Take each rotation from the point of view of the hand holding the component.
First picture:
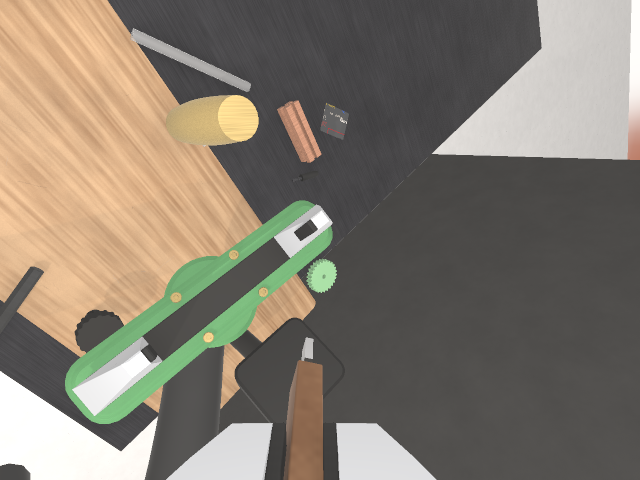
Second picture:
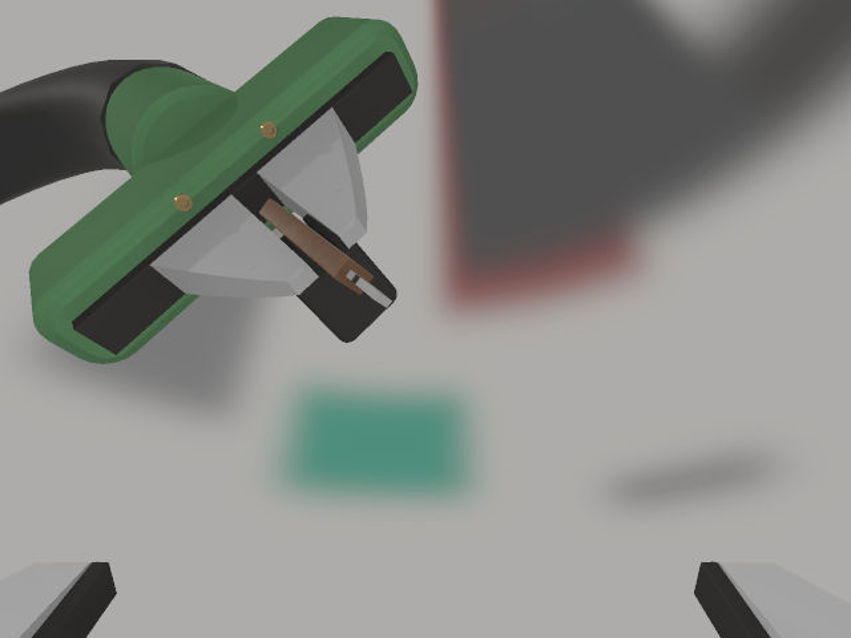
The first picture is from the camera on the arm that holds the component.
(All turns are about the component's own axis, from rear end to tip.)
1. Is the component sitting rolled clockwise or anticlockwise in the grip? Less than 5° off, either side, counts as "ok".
Clockwise

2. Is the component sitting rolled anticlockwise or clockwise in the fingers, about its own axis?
Clockwise
